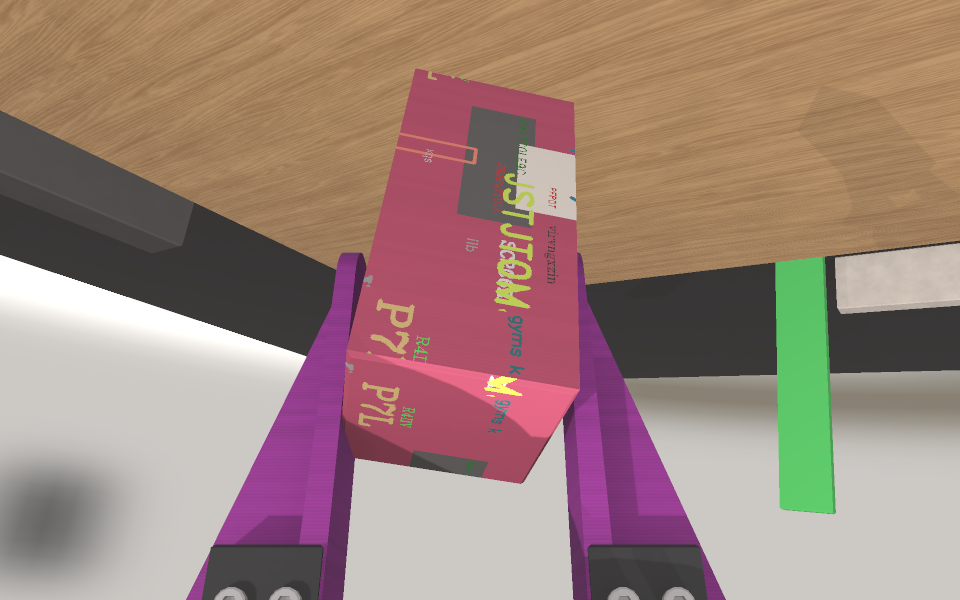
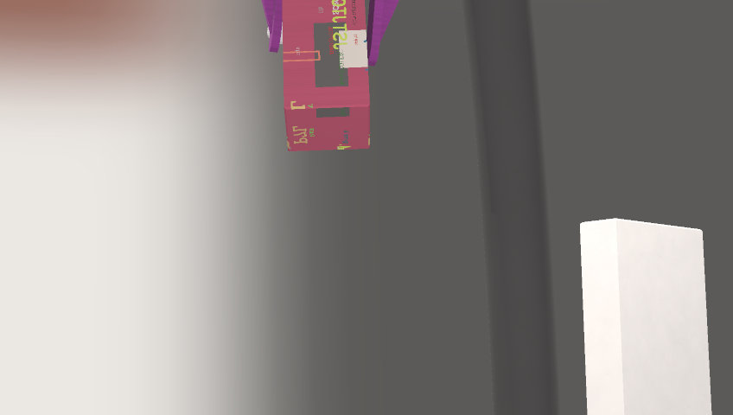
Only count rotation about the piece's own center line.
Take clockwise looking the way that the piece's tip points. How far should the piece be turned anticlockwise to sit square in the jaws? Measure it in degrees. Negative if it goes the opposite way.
11.0

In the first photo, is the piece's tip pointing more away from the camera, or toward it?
away

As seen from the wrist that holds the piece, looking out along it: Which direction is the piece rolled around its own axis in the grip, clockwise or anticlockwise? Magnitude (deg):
clockwise, 11.0 degrees
